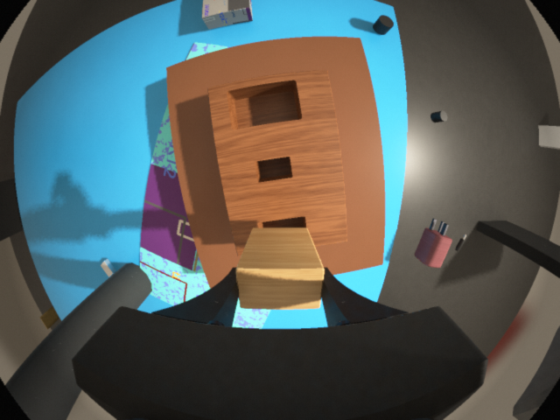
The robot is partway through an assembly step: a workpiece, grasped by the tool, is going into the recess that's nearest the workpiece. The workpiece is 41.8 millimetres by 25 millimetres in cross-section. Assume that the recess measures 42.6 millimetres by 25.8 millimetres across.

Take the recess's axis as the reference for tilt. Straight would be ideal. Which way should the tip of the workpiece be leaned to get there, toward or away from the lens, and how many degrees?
Toward the lens, 2°
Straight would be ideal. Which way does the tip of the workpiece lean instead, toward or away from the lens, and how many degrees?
Away from the lens, 2°
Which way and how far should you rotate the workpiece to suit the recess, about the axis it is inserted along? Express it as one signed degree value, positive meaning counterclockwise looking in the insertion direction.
+8°
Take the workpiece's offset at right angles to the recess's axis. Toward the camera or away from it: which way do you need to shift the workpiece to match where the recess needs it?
Away
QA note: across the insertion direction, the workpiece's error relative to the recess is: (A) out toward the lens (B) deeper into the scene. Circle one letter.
A
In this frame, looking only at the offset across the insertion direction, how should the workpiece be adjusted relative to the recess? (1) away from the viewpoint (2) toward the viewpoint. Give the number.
1
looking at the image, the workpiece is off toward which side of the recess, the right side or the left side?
the left side
